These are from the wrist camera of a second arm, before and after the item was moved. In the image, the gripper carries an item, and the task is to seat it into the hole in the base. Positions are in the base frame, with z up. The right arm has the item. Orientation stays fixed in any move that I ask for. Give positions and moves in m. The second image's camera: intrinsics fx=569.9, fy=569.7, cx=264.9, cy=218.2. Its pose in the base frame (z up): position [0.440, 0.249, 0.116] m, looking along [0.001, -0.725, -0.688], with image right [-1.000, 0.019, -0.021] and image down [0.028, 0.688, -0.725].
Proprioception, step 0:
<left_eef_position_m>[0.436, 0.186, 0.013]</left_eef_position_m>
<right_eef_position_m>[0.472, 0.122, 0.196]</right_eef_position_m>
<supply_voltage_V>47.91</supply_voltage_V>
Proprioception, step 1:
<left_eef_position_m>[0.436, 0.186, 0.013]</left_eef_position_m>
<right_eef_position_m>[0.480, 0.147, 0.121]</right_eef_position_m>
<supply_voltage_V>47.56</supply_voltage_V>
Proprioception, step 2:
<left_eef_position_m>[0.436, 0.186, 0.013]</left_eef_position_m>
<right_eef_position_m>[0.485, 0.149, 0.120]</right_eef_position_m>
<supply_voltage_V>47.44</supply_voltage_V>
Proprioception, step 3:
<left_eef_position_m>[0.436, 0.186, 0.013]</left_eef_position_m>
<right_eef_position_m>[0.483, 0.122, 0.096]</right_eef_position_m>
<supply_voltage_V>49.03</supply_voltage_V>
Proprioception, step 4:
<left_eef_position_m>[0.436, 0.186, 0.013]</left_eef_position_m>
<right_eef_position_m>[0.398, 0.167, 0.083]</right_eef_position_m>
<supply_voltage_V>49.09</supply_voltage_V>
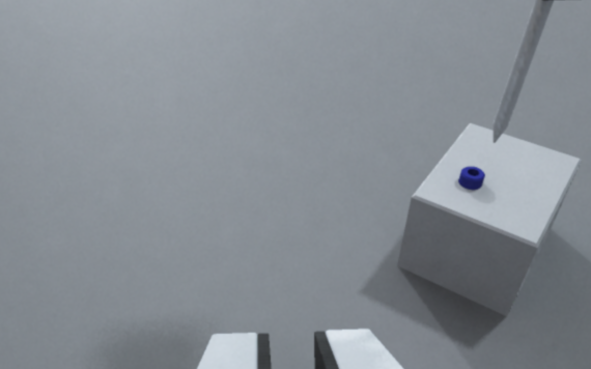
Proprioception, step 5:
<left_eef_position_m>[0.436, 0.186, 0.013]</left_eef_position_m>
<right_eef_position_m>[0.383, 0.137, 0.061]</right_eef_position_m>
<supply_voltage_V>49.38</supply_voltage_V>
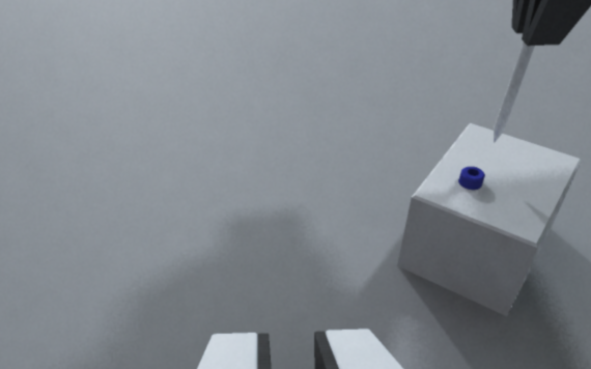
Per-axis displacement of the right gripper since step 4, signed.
[-0.015, -0.030, -0.022]

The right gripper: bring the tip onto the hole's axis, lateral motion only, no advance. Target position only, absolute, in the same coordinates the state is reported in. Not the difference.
[0.389, 0.143, 0.061]

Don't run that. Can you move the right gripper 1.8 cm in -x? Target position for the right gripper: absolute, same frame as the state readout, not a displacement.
[0.365, 0.137, 0.061]
